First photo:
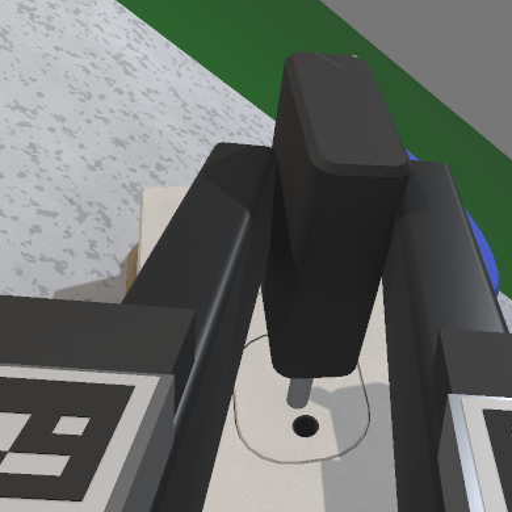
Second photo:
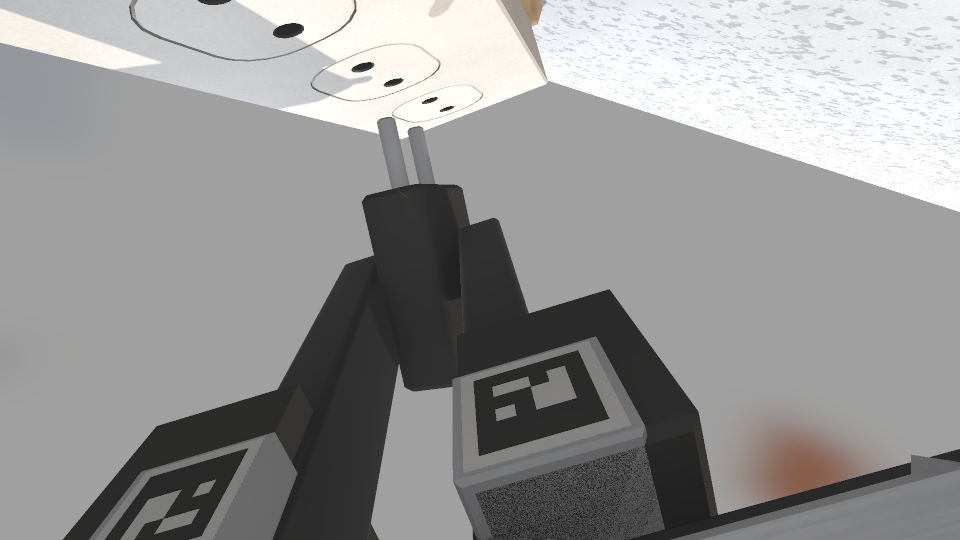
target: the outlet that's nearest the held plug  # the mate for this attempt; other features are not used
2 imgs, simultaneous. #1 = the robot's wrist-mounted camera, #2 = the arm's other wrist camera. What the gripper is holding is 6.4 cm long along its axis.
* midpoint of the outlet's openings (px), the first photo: (300, 391)
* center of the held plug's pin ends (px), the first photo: (290, 365)
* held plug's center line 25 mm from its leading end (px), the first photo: (308, 279)
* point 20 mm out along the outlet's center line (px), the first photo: (304, 331)
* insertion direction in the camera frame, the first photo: [-0.12, 0.79, 0.60]
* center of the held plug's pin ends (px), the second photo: (401, 123)
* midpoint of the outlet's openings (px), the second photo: (379, 75)
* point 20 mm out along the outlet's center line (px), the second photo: (402, 149)
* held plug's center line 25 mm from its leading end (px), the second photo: (422, 220)
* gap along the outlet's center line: 15 mm
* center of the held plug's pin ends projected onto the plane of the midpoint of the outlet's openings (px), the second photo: (383, 67)
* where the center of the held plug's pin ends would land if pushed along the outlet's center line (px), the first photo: (288, 408)

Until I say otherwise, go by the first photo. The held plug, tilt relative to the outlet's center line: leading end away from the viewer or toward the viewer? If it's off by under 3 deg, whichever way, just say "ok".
ok

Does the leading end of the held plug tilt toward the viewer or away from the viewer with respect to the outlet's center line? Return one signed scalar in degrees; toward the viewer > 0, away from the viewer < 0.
0.9

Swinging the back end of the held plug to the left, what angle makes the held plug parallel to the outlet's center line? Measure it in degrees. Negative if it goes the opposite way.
5.6

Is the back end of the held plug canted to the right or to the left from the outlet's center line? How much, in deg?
5.6 deg right

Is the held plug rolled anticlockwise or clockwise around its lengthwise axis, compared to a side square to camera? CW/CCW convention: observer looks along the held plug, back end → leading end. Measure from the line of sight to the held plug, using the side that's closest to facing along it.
anticlockwise

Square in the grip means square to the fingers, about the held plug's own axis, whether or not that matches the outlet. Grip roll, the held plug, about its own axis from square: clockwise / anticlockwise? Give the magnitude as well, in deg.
13.0 deg anticlockwise

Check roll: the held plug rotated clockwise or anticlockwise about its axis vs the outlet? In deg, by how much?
0.6 deg anticlockwise

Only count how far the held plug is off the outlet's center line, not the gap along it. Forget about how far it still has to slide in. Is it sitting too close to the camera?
Yes

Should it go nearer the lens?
No

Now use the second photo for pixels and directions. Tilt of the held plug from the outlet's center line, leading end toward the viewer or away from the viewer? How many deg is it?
1.8 deg toward
